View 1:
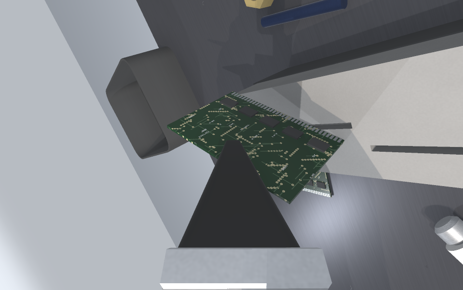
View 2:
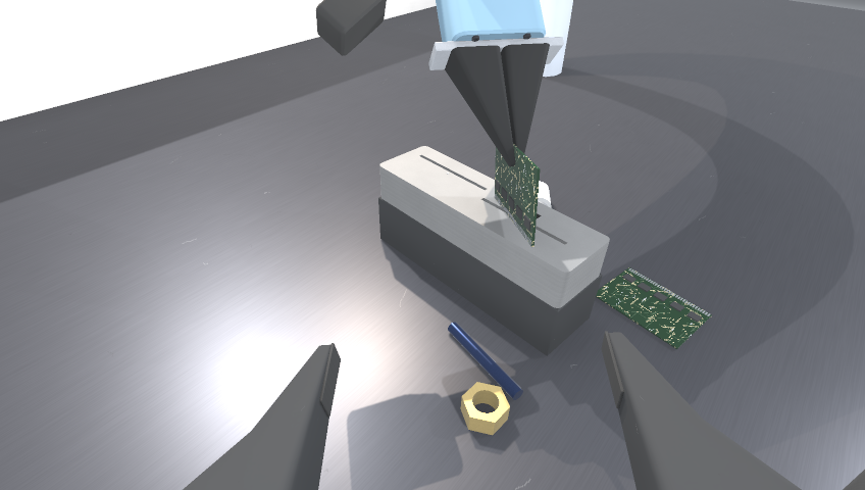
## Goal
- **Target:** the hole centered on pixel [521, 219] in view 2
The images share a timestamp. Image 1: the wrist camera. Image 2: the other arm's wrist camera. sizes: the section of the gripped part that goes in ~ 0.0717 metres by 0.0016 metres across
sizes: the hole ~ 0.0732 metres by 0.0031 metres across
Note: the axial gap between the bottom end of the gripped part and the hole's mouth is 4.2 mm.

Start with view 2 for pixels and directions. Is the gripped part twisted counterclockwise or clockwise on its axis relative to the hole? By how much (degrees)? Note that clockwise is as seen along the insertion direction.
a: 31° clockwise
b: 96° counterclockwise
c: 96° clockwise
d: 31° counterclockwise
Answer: a
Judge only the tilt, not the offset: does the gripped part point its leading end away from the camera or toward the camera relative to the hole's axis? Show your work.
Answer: Leading end at (512, 220)
50 mm back along its center line: (515, 150)
If it were straight, that would be at (522, 153)
The difference has a component of 3.2 px away from the camera
At about 0.74 px/mm, that's 3.2 / 0.74 = 4.3 mm
Its back end leans asin(4.3 / 50) = 5° that way, so its leading end points toward the camera
Final answer: toward
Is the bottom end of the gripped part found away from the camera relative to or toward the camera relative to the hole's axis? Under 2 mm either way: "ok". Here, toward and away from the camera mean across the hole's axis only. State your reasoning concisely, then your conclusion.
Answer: View 2: leading end at (512, 220), hole at (521, 219)
View 1: leading end at (282, 113), hole at (291, 128)
Let g be the gap along the axis, d the offset away from view 2's camera, and s the offset to the right in view 2
s ≈ -6.2 mm
In view 2 it looks -1.2 mm out along the axis: 0.83 g + 0.56 d + 0.01 s = -1.2
In view 1 it looks -9.4 mm across the axis (down is positive): 0.98 d + 0.18 s = -9.4
Solving: g = 4.3 mm, d = -8.5 mm
Final answer: toward
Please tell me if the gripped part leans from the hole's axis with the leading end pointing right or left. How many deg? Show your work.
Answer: Leading end at (512, 220)
50 mm back along its center line: (515, 150)
If it were straight, that would be at (522, 153)
The difference has a component of 6.9 px left
At about 1.63 px/mm, that's 6.9 / 1.63 = 4.2 mm
Its back end leans asin(4.2 / 50) = 5° that way, so its leading end points right
Final answer: right, 5°
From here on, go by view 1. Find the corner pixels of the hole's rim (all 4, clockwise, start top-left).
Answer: (249, 127), (350, 122), (352, 128), (251, 131)
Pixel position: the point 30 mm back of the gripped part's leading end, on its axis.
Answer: (249, 137)
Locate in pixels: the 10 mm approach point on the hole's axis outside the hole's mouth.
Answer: (280, 135)
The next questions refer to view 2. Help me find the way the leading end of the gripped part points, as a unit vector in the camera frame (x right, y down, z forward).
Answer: [0.04, 0.85, 0.53]
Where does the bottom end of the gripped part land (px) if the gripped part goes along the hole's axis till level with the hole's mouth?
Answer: (511, 225)
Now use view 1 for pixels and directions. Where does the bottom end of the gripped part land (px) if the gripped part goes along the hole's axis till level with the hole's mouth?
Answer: (287, 111)
